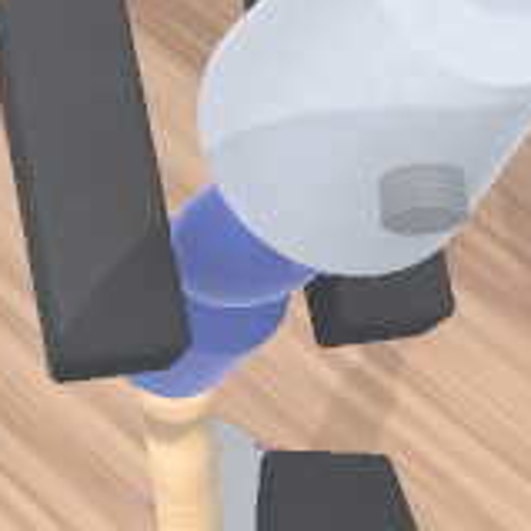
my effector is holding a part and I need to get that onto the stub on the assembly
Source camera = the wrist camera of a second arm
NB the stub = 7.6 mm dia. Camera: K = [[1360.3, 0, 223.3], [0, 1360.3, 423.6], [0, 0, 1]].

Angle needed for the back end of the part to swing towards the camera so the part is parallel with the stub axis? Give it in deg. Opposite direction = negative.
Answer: -18
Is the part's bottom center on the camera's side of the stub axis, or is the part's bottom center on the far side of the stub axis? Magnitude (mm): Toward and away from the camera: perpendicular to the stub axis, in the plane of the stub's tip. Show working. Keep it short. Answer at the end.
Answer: Bottom at (172, 333), stub at (175, 385)
Gap along the axis ≈ 12.5 mm
Pushed straight on, it lands at (179, 399)
Its miss has a component of 14.2 px towards the camera
Scale that way ≈ 8.67 px/mm
Offset = 14.2 / 8.67 = 1.6 mm
Answer: camera's side, 1.6 mm
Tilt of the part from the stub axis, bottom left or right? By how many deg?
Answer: left, 15 degrees
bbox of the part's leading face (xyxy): [105, 268, 237, 399]
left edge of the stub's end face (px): (144, 388)
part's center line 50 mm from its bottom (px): (371, 98)
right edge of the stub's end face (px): (206, 382)
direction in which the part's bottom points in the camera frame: [-0.26, 0.20, 0.94]
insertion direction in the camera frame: [0.02, 0.47, 0.88]
